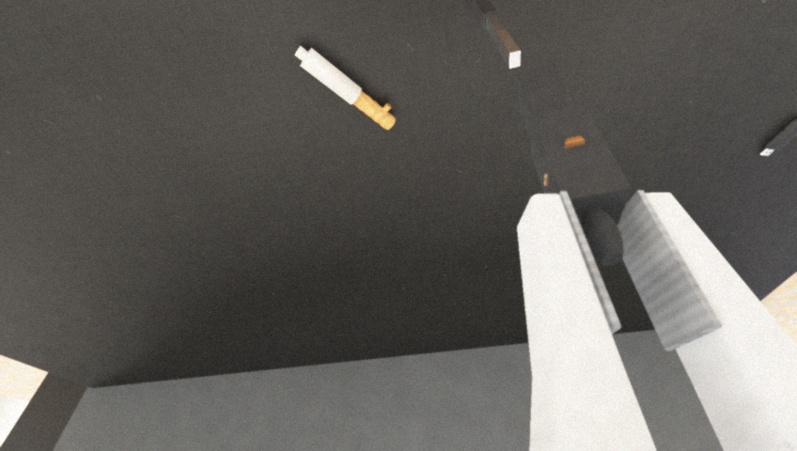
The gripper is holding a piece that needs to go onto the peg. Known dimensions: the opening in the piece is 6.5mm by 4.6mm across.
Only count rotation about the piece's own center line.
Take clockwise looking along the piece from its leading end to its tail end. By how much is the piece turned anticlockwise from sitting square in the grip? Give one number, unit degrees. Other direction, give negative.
-17
